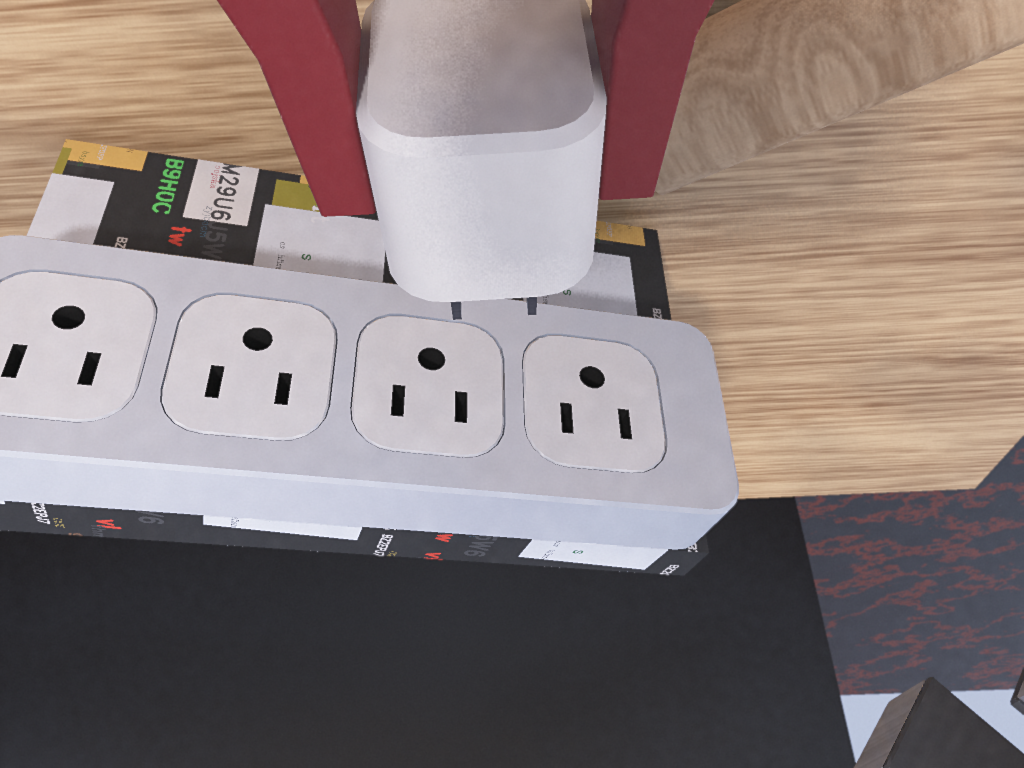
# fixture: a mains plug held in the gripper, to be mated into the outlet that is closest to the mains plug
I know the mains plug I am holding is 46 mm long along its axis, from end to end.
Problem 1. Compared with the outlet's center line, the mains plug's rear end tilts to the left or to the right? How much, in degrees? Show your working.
Tip at (492,281)
30 mm back along its center line: (484,146)
If it were straight, that would be at (535,149)
The difference has a component of 49.7 px to the left
At about 6.89 px/mm, that's 49.7 / 6.89 = 7.2 mm
Its rear end leans asin(7.2 / 30) = 14° that way, so its tip points to the right
Final answer: left, 14°
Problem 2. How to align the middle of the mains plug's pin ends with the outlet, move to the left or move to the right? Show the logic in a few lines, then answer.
Tip at (492,281), outlet at (430,382)
Gap along the axis ≈ 31.9 mm
Pushed straight in, it lands at (460,380)
Its miss has a component of 28.1 px to the right
Scale that way ≈ 4.9 px/mm
Offset = 28.1 / 4.9 = 5.7 mm
Final answer: left
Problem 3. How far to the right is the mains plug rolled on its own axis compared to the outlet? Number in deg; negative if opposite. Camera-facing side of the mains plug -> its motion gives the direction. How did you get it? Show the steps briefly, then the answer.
Across its tip, its midline runs from (452,283) to (533,278)
Matched to the outlet, that would run from (452,282) to (533,280)
So it's rolled about 2° to the right
Final answer: 2
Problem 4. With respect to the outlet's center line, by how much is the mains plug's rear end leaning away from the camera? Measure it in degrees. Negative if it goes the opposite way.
-3
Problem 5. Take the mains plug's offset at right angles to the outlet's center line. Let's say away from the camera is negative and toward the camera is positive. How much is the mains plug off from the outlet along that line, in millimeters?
-2.5 mm
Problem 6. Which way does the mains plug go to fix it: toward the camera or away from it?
Toward the camera, 2.5 mm.
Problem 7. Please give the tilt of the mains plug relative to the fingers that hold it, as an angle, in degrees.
0°
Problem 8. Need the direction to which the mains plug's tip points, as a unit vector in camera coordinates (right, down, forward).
[0.02, 0.55, 0.84]
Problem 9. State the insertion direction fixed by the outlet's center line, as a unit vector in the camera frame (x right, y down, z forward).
[-0.23, 0.54, 0.81]
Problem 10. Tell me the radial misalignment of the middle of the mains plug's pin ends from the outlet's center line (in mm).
6.3 mm
